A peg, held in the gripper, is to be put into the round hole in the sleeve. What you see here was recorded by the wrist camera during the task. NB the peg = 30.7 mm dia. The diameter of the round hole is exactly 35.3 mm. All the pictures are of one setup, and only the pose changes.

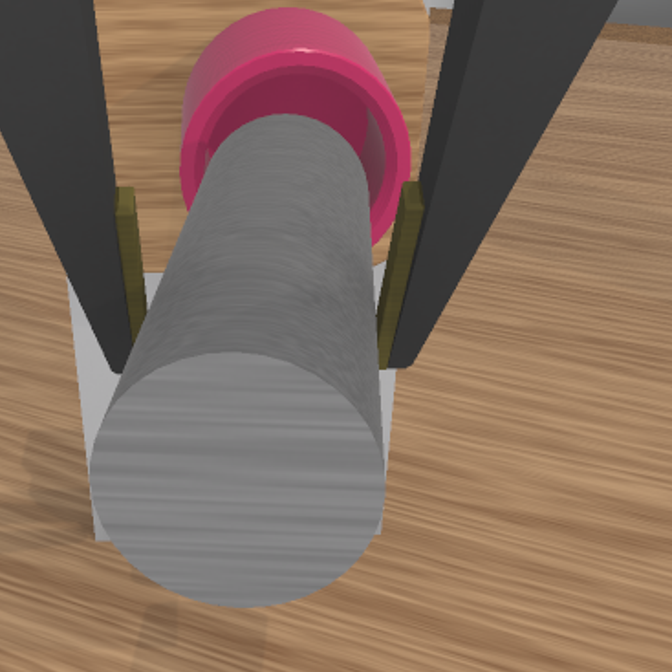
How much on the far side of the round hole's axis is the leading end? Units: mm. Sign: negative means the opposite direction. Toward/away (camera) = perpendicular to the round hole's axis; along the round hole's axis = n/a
0
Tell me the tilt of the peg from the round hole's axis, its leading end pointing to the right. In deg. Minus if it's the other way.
6

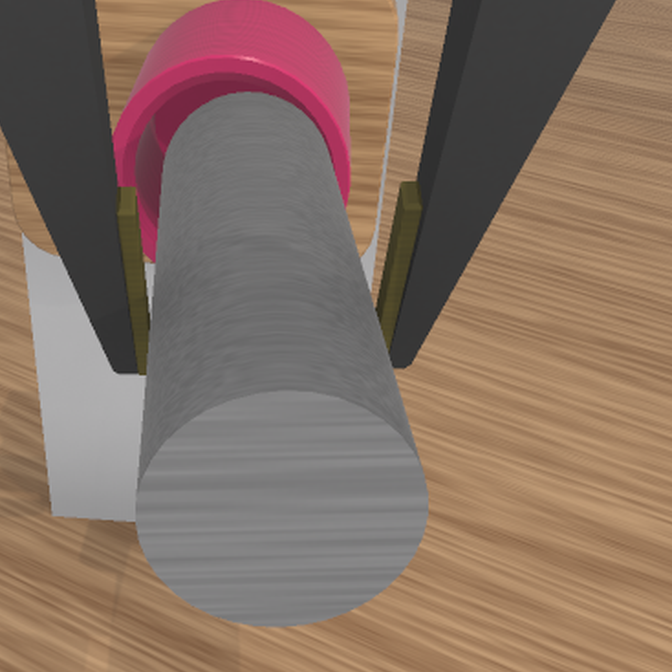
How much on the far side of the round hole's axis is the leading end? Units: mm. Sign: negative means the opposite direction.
-2
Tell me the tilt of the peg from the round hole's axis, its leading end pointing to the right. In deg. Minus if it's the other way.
-5

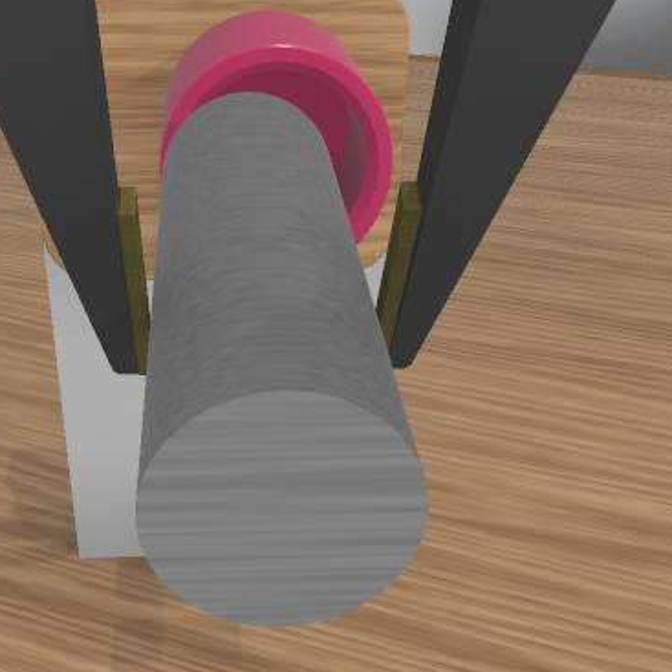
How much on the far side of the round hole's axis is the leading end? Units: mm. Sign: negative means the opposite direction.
-3
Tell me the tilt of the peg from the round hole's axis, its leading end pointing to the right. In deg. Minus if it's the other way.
1

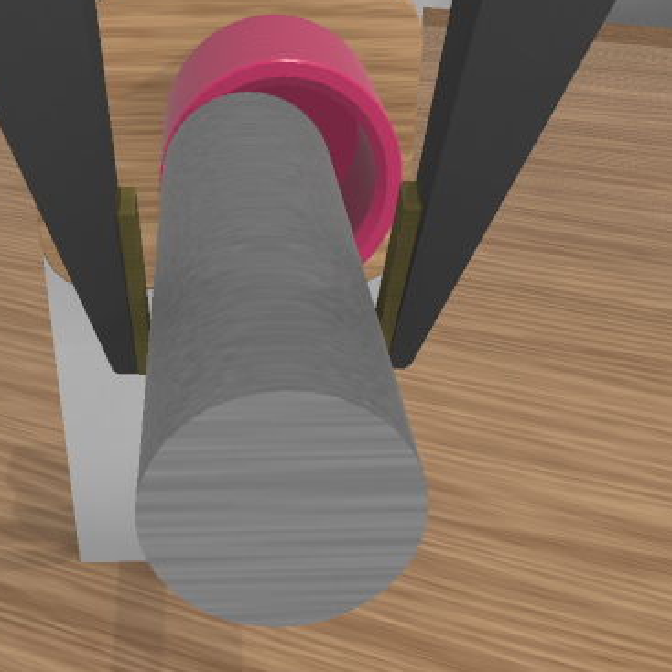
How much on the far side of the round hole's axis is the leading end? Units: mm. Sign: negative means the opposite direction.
-3
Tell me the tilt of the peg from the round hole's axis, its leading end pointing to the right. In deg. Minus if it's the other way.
0
